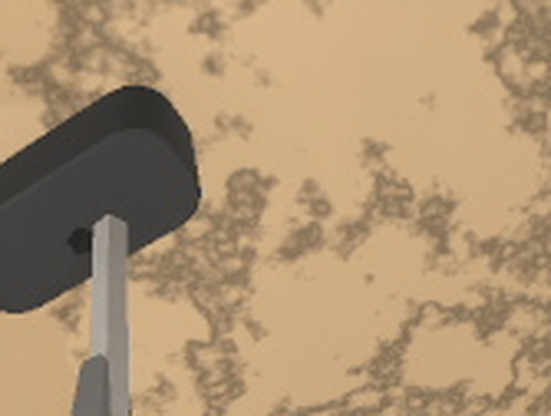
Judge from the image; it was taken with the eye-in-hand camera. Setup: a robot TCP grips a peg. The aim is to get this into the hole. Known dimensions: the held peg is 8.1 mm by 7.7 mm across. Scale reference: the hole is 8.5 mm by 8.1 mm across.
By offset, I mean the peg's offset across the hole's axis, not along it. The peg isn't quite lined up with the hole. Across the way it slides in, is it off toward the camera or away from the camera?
toward
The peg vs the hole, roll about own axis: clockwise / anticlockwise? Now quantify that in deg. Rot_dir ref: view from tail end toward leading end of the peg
Unclear from this view: probably between 24 degrees clockwise and 5 degrees anticlockwise. A closer look or another angle would help.
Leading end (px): [110, 228]
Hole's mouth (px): [84, 241]
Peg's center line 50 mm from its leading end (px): [108, 361]
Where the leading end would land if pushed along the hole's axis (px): [110, 225]
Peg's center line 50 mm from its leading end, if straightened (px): [108, 359]
